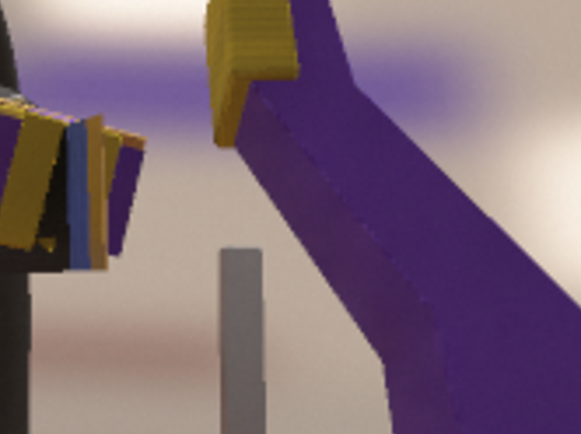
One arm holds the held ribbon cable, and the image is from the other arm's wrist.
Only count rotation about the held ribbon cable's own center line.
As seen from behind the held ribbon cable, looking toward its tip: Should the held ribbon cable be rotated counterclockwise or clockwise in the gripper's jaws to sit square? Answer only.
counterclockwise
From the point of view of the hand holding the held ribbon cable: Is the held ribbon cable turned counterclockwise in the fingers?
no
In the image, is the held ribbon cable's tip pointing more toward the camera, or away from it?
toward
